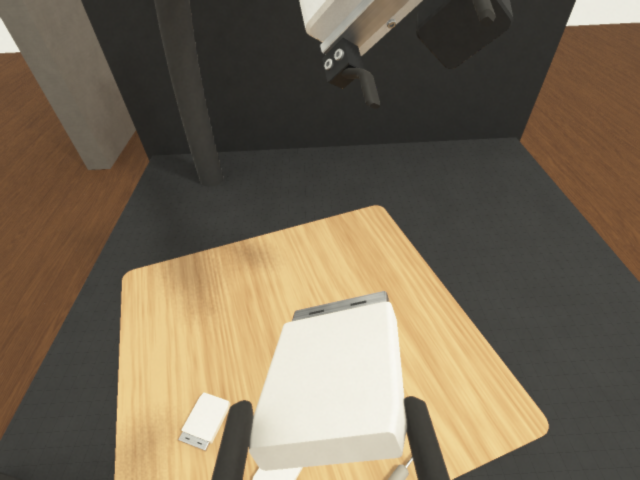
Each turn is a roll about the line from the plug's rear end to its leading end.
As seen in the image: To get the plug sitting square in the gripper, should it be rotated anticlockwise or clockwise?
clockwise
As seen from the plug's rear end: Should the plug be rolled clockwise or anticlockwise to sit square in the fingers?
clockwise
